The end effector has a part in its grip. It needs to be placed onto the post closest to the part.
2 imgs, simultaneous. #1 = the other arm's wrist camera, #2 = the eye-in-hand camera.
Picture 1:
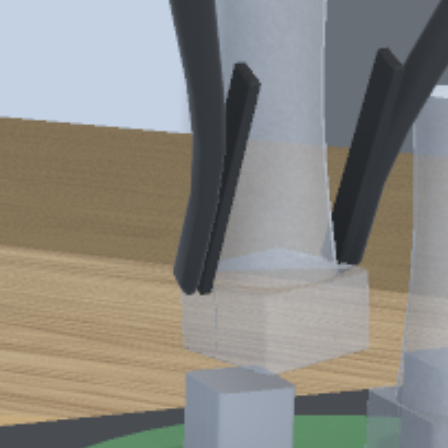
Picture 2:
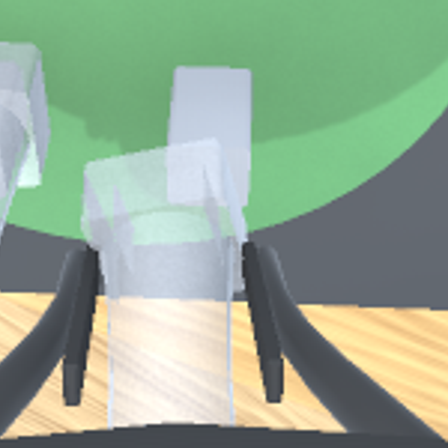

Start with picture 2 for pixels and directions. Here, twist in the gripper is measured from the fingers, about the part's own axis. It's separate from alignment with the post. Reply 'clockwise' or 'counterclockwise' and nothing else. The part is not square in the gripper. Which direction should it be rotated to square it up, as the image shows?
clockwise
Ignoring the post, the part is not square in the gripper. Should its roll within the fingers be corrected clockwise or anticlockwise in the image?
Clockwise
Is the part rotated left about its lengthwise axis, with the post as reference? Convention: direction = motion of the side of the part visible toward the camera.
yes
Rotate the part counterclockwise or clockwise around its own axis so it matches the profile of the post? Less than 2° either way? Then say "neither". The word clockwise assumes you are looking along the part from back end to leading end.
clockwise
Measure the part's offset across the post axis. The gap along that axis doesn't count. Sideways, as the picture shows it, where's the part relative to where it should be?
Too far left
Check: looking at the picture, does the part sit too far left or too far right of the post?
Too far left
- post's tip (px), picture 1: (240,379)
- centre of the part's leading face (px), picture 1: (275,347)
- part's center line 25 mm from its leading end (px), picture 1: (271,195)
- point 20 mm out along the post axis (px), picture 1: (244,255)
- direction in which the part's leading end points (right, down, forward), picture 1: [0.04, 0.98, 0.19]
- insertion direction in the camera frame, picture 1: [-0.03, 0.99, 0.16]
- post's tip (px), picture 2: (208,177)
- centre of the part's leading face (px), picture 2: (167,196)
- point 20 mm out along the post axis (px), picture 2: (203,270)
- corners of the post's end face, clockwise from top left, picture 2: (166,145), (251,148), (247,207), (167,204)
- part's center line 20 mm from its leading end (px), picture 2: (169,293)
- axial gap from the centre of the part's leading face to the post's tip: 4.5 mm
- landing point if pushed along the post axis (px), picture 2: (169,177)
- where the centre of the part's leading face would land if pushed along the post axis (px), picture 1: (274,375)
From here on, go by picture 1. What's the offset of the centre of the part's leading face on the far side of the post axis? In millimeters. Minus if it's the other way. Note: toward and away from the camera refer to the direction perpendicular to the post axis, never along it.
3.2
